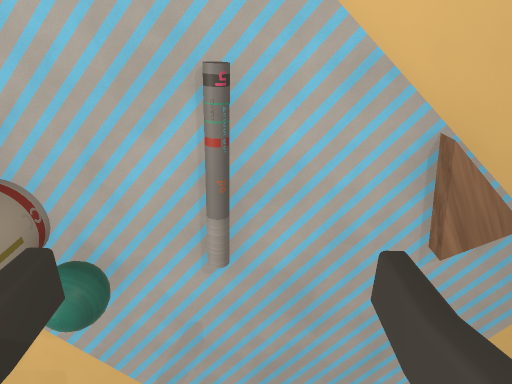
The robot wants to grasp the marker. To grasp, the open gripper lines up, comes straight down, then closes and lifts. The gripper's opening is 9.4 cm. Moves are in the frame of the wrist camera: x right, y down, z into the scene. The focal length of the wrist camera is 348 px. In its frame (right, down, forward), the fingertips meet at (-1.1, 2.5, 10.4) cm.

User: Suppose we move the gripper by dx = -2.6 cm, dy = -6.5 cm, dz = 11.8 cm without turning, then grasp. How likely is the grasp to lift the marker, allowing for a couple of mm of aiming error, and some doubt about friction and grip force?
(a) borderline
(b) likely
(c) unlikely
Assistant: b
